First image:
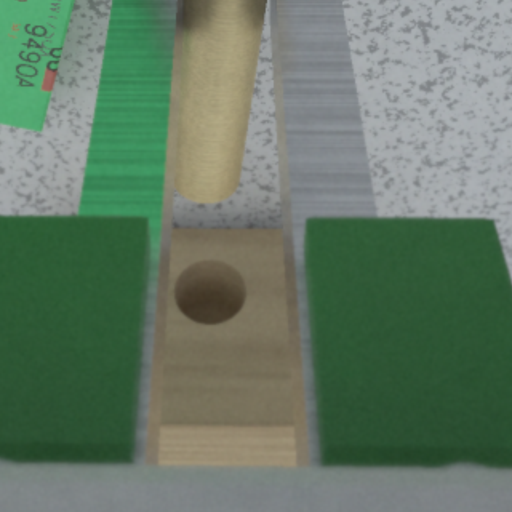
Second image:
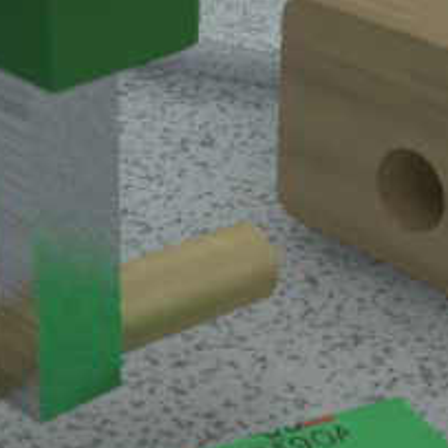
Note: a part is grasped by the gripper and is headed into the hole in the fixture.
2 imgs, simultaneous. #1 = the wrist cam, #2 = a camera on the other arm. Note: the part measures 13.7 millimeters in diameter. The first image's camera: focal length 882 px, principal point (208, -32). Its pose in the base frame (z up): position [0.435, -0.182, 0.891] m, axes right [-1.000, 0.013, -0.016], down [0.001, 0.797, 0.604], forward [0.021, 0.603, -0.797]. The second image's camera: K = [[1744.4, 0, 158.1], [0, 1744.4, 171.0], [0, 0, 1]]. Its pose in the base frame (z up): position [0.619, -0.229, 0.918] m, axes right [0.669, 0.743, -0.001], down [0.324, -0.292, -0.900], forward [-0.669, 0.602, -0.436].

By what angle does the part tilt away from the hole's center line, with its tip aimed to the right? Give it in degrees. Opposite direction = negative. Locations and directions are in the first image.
-5.1

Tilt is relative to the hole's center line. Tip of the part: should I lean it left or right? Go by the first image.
Right.

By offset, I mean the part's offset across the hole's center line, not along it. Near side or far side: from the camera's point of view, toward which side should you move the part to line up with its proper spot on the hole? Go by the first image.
Far side

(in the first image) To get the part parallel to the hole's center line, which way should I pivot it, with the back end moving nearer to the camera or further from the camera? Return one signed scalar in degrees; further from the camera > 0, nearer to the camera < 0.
0.3
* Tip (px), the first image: (205, 174)
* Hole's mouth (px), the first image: (210, 291)
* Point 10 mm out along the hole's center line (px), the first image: (209, 264)
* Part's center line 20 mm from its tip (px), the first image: (213, 102)
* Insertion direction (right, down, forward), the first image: [0.01, 0.80, 0.60]
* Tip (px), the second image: (251, 260)
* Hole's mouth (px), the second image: (409, 191)
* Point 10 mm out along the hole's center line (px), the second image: (372, 207)
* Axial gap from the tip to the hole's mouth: 41 mm
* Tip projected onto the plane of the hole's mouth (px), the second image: (412, 187)
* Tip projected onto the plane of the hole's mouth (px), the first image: (208, 294)
